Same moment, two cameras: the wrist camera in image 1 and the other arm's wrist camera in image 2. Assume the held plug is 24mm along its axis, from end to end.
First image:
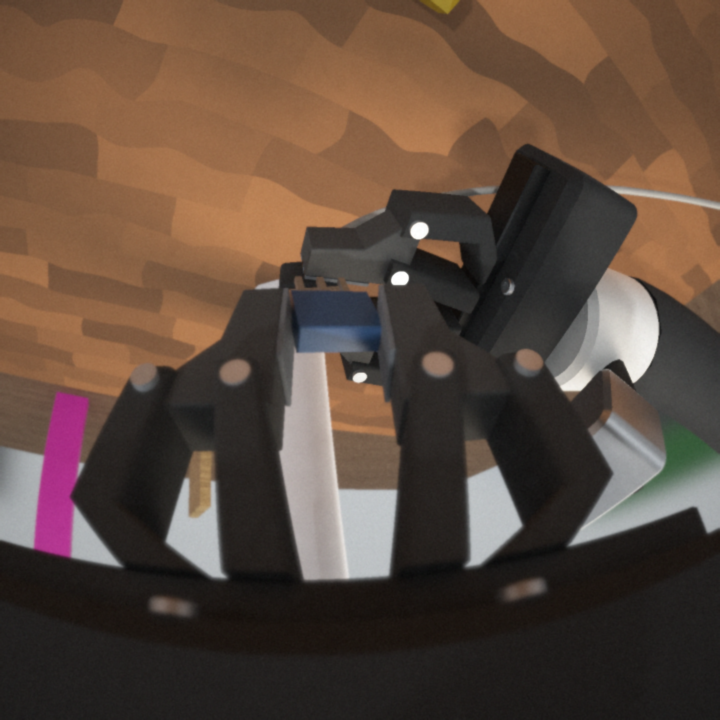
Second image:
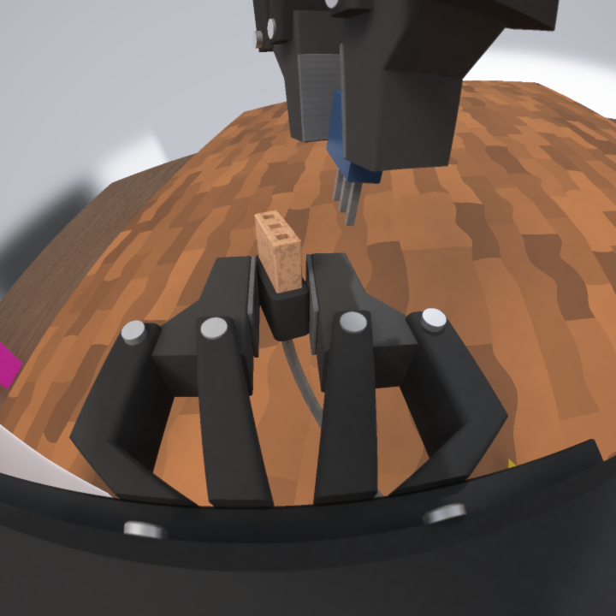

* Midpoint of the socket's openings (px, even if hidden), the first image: (313, 320)
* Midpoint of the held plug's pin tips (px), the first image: (319, 279)
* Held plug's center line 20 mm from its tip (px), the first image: (337, 329)
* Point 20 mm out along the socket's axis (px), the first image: (316, 377)
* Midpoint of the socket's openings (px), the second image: (275, 225)
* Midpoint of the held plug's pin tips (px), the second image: (342, 210)
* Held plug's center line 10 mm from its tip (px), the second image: (350, 166)
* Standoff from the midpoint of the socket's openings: 2 mm
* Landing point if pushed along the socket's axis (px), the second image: (342, 218)
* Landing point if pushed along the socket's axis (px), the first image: (319, 275)
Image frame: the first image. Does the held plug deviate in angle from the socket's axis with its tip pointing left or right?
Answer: Left
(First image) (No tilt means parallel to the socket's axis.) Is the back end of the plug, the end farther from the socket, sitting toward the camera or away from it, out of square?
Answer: Toward the camera
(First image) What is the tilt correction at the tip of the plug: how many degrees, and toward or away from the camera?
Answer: 4.1° toward the camera
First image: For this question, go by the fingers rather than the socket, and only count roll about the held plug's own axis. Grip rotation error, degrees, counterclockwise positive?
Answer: -9.8°
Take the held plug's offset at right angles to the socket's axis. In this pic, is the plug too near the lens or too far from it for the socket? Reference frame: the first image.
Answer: Too near
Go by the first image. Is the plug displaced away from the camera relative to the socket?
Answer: No
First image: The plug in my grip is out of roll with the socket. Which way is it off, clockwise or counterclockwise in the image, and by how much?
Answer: Clockwise, by 10.3°.
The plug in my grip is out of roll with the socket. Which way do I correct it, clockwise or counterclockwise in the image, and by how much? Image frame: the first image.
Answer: Counterclockwise, by 10.3°.
